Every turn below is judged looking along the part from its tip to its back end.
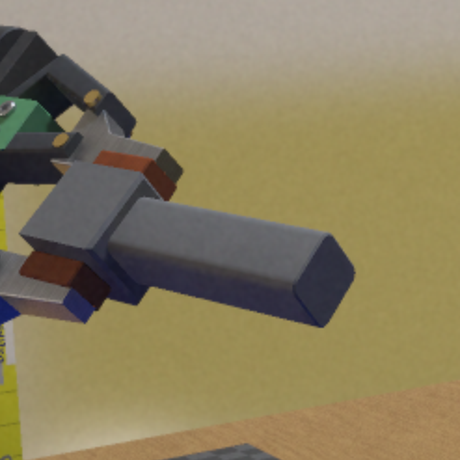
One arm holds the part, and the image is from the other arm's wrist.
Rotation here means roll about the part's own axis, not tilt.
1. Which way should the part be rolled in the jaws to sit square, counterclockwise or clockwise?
Counterclockwise
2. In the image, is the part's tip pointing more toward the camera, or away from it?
Toward
